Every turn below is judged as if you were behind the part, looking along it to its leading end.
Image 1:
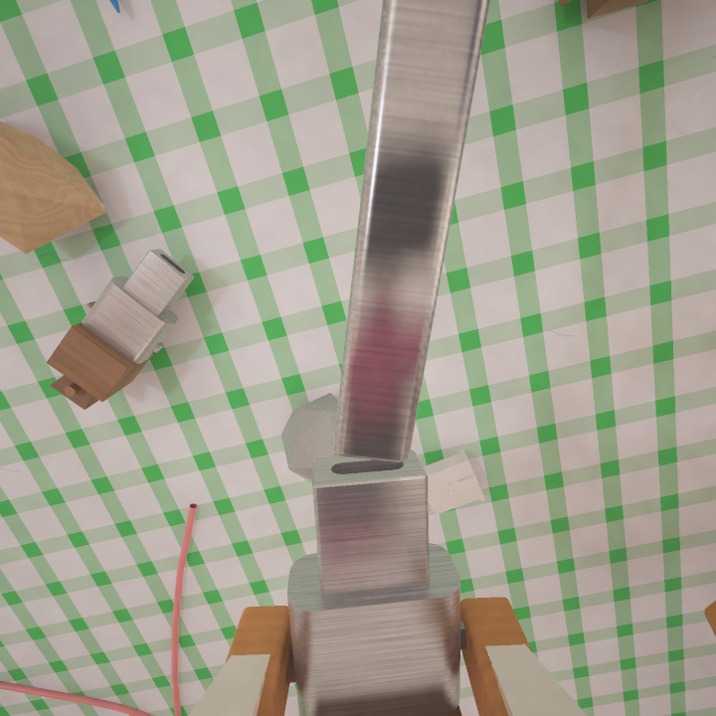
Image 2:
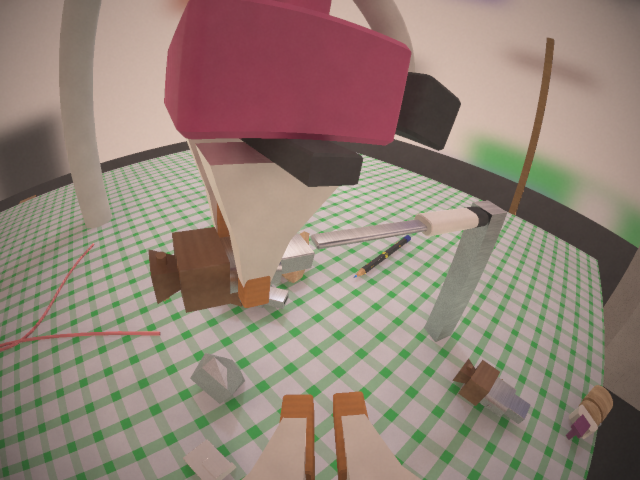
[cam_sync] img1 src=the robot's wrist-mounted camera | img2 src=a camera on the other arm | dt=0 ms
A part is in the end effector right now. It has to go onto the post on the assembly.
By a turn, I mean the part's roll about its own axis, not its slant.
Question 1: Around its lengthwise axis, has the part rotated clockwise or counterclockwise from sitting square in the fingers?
clockwise
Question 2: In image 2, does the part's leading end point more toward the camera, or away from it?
away
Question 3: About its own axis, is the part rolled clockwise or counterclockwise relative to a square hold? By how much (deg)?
clockwise, 5°
